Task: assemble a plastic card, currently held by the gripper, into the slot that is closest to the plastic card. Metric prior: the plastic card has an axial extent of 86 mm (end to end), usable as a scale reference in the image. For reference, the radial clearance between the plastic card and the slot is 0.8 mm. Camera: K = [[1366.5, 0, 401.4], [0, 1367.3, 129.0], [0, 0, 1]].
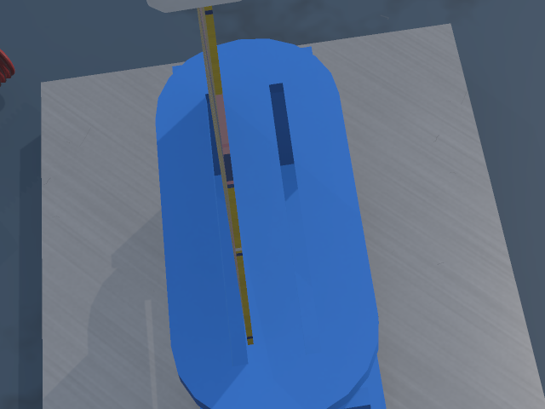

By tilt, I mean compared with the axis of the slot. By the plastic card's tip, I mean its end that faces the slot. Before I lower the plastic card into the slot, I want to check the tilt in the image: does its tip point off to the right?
No
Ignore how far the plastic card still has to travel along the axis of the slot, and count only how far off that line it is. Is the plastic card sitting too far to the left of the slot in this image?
No
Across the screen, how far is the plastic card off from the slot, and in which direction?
1.1 mm to the right
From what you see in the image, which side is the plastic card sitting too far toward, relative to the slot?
The right
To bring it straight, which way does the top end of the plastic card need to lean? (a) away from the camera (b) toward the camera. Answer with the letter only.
b
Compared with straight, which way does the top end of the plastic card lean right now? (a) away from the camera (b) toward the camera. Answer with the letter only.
a
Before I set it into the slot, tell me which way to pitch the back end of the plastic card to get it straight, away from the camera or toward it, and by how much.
Toward the camera by 3°
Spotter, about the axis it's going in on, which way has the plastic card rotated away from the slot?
Counterclockwise
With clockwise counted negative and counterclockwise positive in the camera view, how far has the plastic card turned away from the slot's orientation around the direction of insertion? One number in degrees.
+2°
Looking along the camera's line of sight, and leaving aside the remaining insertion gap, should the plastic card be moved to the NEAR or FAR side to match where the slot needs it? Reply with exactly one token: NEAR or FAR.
NEAR
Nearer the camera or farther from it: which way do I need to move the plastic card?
Nearer the camera.
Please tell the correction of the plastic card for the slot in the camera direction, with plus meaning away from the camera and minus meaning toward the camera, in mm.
-0.6 mm
